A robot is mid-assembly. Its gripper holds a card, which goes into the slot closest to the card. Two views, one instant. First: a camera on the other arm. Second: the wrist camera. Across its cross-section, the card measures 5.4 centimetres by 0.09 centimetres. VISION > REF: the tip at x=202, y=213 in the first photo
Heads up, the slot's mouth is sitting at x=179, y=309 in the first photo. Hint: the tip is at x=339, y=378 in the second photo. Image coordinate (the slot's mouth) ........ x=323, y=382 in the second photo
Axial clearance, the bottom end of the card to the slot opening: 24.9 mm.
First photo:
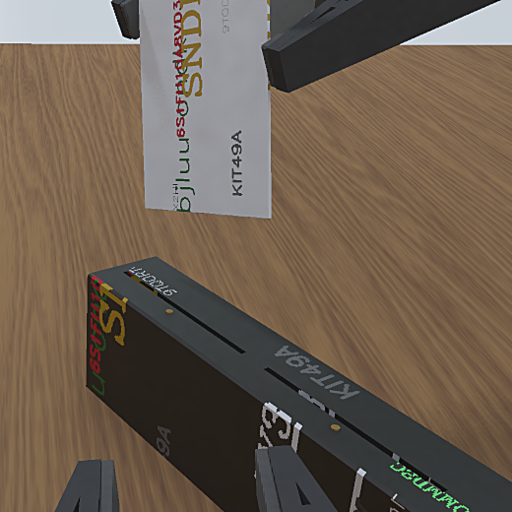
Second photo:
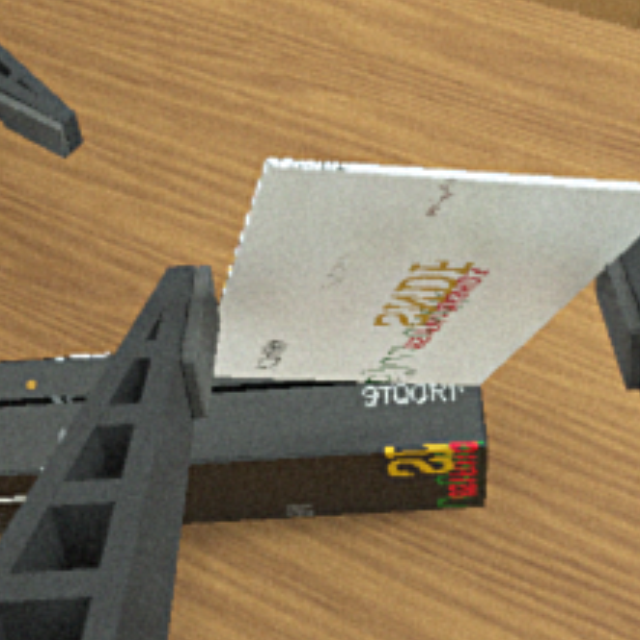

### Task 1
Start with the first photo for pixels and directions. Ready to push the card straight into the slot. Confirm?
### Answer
No. Swing the card's back end 5° to the right and 17° nearer to the camera, pivoting on its tip. Shift the card 4.4 mm to the left and 10.2 mm nearer to the camera. Then slide it straight in.
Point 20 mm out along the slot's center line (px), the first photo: x=184, y=243
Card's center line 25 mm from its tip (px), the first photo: x=200, y=120
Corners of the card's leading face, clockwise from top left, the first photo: x=147, y=208, x=150, y=208, x=267, y=218, x=264, y=218
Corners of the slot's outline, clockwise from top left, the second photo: x=198, y=386, x=450, y=370, x=451, y=377, x=197, y=394
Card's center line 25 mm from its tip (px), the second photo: x=370, y=335
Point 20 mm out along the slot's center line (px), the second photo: x=313, y=342
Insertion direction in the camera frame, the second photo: [0.11, 0.62, 0.78]
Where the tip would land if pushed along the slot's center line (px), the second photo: x=350, y=426
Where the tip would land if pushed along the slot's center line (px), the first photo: x=196, y=293
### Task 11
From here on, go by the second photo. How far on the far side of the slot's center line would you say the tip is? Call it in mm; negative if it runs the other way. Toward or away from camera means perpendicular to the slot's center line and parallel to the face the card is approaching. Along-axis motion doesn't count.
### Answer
-10.6
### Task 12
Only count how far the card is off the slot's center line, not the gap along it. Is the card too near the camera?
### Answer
Yes
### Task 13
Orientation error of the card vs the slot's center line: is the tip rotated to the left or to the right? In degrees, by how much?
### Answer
Left, 15°
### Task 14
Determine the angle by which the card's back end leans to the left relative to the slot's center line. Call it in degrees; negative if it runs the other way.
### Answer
-15
